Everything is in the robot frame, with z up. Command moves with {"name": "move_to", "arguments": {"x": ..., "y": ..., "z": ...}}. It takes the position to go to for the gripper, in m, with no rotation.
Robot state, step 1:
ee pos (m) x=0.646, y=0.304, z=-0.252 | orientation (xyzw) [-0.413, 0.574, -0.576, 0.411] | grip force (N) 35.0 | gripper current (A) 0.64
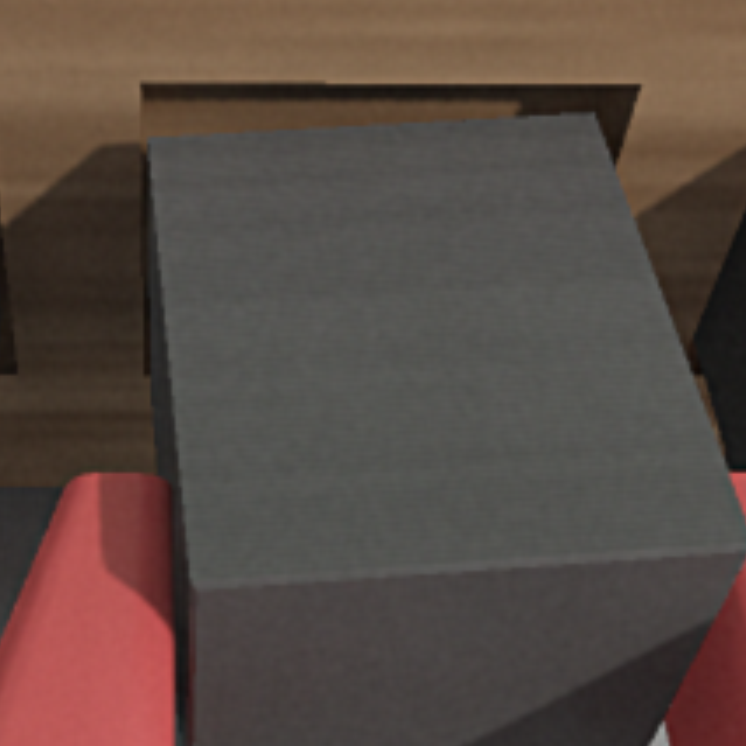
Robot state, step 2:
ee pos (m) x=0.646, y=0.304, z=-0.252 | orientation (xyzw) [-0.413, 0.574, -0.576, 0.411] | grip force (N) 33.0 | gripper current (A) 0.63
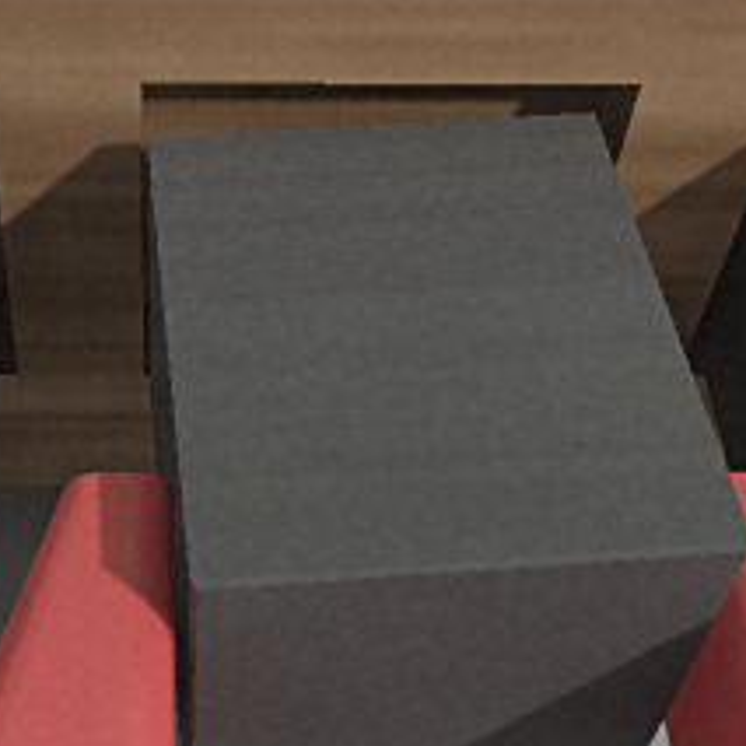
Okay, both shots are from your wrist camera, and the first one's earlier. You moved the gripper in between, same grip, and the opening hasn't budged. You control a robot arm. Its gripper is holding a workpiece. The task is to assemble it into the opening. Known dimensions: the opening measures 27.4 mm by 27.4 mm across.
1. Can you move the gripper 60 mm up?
{"name": "move_to", "arguments": {"x": 0.646, "y": 0.304, "z": -0.192}}
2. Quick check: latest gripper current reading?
0.63 A
